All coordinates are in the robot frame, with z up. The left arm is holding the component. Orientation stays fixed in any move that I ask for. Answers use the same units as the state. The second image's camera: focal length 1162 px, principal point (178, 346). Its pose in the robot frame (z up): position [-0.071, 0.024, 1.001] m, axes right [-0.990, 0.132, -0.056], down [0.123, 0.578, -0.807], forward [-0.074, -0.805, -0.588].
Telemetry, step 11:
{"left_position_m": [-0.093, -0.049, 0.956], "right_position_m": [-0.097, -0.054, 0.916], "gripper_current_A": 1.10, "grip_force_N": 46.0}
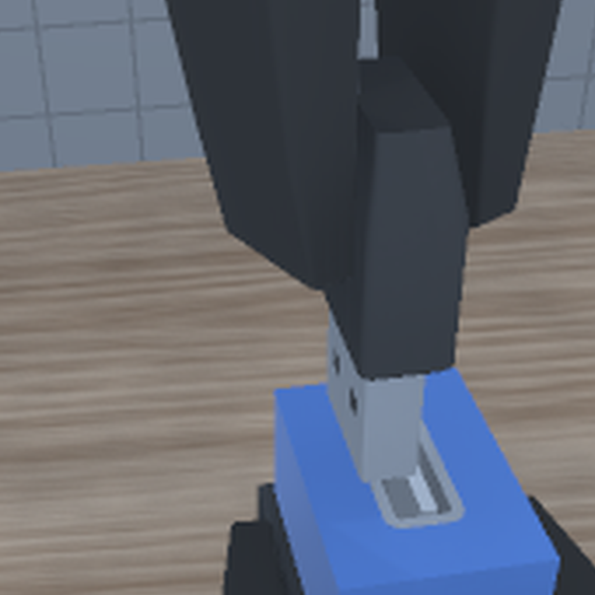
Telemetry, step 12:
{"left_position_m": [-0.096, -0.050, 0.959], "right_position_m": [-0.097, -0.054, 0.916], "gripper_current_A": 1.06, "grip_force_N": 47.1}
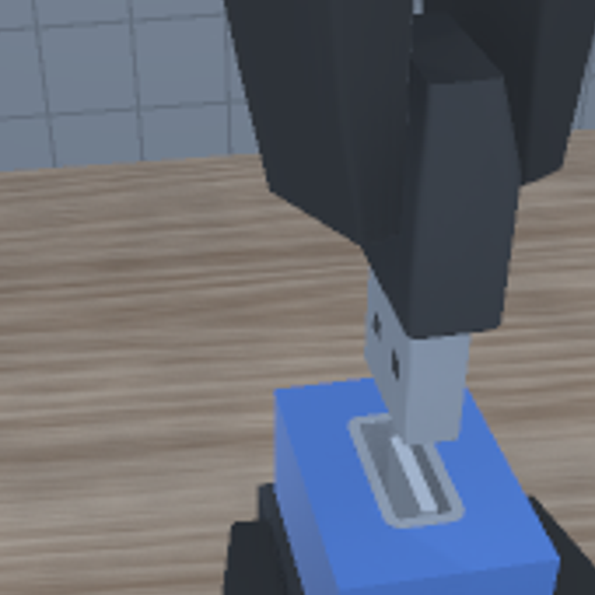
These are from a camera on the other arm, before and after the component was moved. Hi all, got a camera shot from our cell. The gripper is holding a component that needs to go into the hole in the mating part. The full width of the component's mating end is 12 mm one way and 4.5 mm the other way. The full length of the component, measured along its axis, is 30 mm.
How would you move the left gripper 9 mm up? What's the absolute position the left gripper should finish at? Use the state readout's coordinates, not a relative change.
[-0.096, -0.050, 0.968]
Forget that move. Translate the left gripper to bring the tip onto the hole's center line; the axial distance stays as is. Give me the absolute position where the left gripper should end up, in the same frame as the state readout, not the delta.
[-0.096, -0.050, 0.959]
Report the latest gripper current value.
1.06 A
